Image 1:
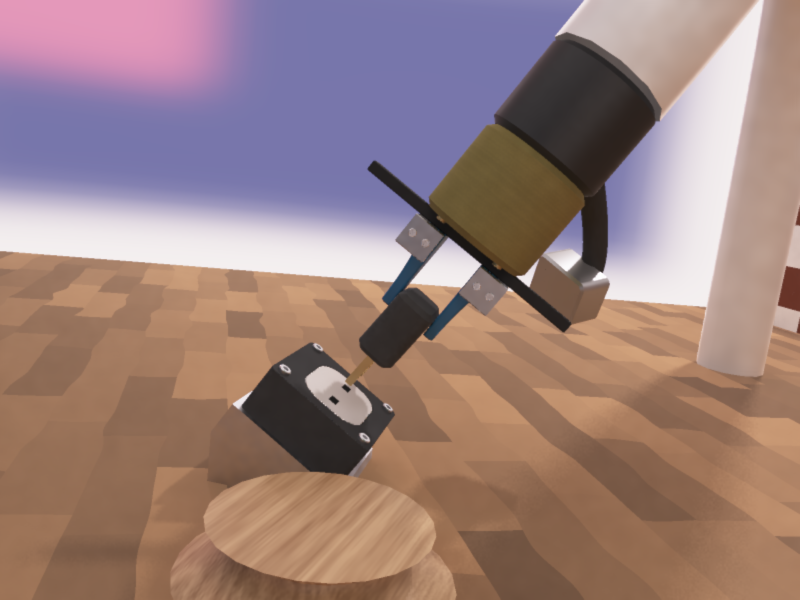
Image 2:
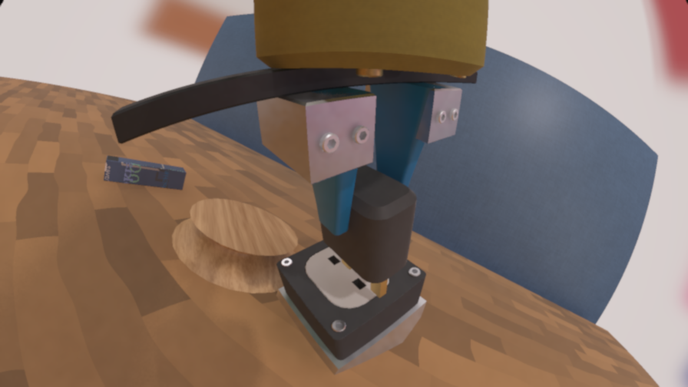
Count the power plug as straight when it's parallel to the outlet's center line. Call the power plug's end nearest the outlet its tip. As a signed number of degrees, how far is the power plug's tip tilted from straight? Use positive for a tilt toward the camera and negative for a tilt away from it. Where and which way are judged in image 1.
+2°
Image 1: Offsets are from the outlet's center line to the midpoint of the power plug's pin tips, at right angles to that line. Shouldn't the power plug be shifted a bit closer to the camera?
Yes
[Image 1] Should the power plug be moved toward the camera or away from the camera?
toward the camera
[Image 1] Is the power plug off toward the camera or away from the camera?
away from the camera
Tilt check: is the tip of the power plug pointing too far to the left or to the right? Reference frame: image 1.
left
